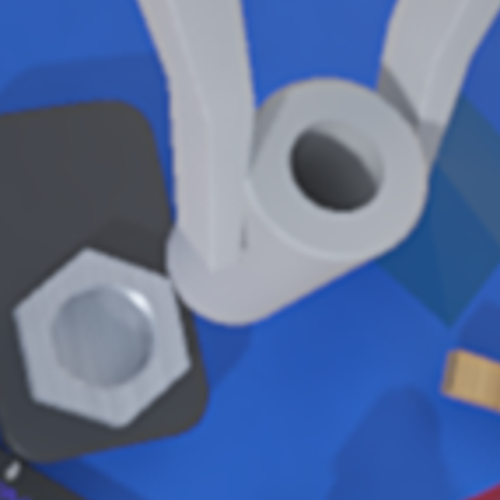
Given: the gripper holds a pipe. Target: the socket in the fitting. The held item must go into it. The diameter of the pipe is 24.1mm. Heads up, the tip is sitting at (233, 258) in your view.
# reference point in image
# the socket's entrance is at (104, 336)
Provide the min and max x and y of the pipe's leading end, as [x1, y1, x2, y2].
[167, 195, 297, 322]

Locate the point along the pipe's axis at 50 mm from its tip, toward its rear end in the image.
(304, 195)

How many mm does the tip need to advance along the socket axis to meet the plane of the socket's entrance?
Can't tell exactly from nearly end-on: about 57 to 85 mm. A side view would help.

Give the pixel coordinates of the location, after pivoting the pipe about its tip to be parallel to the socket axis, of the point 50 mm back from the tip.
(349, 190)

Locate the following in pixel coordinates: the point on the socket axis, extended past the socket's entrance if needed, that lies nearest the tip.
(193, 279)

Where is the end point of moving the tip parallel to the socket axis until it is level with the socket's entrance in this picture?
(134, 320)

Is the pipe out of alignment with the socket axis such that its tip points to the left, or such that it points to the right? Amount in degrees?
Right, 8°

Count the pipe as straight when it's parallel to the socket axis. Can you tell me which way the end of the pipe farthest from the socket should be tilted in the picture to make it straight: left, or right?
Right

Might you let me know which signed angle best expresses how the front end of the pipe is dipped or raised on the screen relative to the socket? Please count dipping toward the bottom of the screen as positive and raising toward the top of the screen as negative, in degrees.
-2°

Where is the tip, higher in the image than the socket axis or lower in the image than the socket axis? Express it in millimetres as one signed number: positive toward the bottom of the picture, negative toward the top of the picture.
-4.4

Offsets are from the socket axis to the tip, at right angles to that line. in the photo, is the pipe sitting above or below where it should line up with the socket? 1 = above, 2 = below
1
